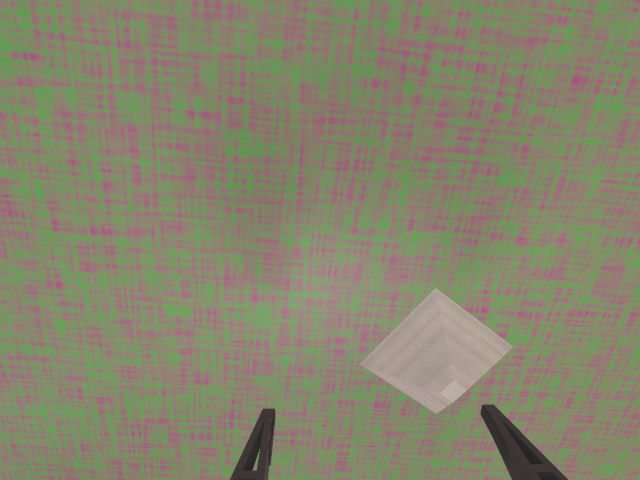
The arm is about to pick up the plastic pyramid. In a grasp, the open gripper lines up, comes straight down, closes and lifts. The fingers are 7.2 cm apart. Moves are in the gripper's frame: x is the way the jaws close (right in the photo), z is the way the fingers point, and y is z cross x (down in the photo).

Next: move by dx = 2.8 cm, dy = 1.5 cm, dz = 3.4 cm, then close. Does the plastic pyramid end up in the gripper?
No

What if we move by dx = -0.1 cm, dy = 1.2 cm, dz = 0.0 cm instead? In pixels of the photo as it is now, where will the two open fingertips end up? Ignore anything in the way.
(273, 438) and (472, 434)

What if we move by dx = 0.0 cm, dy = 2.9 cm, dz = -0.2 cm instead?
(277, 477) and (471, 473)

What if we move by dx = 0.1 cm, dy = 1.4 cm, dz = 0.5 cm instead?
(280, 430) and (472, 426)
